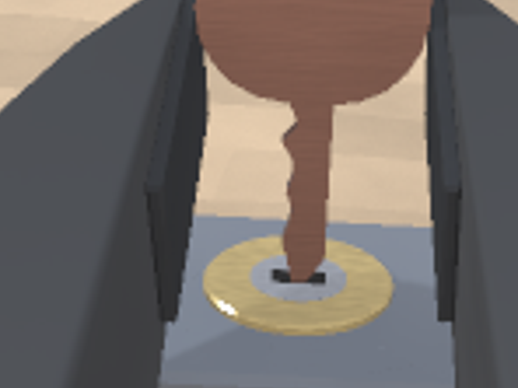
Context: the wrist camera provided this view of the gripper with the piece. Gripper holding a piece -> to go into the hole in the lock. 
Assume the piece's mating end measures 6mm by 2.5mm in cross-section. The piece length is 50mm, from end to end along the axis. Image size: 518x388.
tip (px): x=298, y=276
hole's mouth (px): x=298, y=277
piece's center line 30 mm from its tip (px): x=311, y=47
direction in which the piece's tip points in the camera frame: [-0.06, 0.93, 0.35]
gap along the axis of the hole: 0.2 mm
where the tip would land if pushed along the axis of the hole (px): x=298, y=277
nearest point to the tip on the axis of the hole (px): x=298, y=276
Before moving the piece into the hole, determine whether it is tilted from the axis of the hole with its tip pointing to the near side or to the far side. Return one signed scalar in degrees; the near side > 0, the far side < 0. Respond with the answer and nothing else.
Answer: 0
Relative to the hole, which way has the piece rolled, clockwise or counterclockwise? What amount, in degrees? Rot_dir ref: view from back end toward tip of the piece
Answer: Can't tell exactly from this view: probably between 21° clockwise and 13° counterclockwise. A closer look or another angle would help.
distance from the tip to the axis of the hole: 0.0 mm
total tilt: 0°
